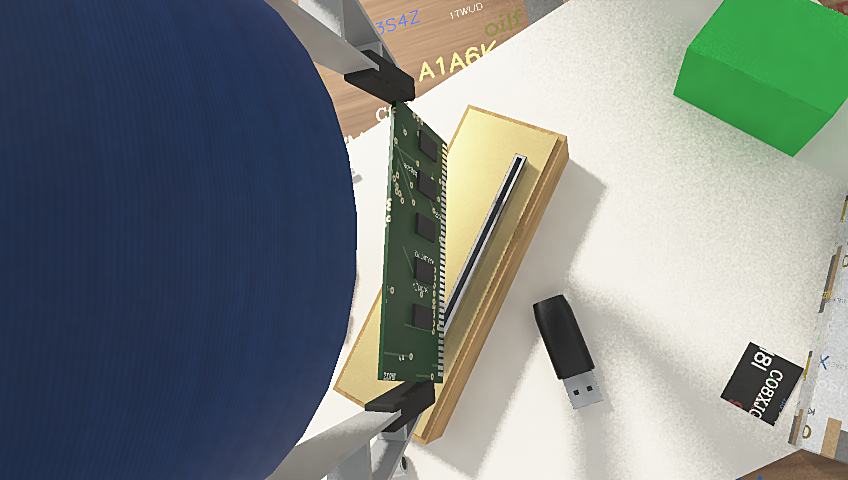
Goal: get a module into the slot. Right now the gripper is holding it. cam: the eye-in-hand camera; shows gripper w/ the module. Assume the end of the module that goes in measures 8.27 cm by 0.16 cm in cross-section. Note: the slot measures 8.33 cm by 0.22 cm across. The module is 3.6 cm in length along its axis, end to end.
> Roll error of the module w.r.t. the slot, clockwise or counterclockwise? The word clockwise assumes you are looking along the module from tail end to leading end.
counterclockwise
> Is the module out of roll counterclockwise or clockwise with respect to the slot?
counterclockwise
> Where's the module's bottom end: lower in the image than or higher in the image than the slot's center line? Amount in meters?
lower, 0.0049 m
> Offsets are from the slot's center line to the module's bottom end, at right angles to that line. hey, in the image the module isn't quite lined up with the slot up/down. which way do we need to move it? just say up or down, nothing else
up
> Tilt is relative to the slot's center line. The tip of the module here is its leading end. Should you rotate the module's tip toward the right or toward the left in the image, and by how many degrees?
Toward the left, 10°
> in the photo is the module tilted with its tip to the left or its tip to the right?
right
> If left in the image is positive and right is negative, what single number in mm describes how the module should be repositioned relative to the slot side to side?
-5.5 mm
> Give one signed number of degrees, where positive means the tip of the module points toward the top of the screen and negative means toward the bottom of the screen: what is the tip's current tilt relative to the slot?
-3
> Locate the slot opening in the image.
(474, 255)
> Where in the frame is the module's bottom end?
(443, 256)
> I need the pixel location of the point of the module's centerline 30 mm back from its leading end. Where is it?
(398, 232)
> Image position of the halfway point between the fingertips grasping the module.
(411, 239)
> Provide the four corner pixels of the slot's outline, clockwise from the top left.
(515, 160), (520, 161), (432, 353), (427, 350)
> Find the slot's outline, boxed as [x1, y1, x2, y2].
[427, 160, 520, 353]
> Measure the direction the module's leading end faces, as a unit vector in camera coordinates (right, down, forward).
[0.46, 0.25, 0.85]
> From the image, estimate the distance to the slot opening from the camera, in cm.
20.2 cm
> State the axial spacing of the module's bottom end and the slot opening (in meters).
0.0252 m
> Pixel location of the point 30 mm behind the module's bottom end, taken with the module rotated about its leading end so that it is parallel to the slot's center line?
(415, 237)
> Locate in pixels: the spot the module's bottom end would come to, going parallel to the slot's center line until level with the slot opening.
(460, 268)
